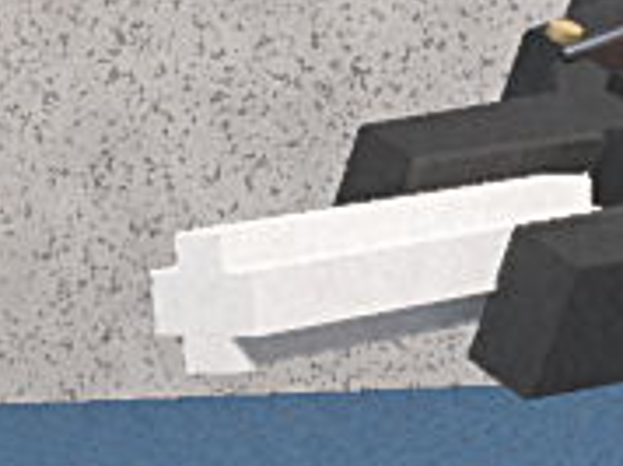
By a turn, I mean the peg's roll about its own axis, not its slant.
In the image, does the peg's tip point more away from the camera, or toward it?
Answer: Toward
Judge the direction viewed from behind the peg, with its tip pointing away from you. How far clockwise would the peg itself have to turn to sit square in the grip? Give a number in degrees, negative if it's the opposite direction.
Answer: -29
